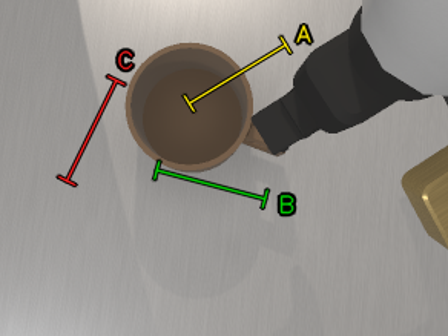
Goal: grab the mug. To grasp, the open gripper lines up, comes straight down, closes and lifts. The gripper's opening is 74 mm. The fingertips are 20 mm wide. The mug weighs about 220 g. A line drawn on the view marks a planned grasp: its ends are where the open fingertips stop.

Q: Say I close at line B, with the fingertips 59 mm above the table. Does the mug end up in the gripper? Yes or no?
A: No
